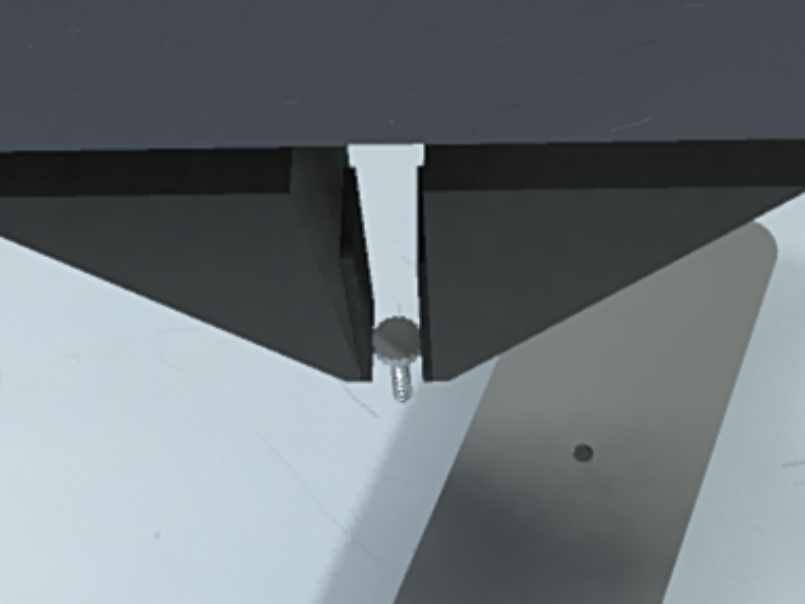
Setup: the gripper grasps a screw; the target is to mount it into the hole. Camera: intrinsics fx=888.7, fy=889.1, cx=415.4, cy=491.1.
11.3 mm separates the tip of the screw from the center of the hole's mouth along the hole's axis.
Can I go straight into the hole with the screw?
Not yet. Swing the screw's top 2° to the left, pivoting on its bottom. Shift the screw 29.8 mm to the right and 4.2 mm nearer to the camera. Then slide it straight in.
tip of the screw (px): (402, 395)
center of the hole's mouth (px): (583, 453)
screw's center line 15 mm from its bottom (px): (398, 349)
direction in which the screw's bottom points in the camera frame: [0.03, 0.34, 0.94]
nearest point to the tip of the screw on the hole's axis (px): (590, 425)
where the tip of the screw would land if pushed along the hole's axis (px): (408, 424)
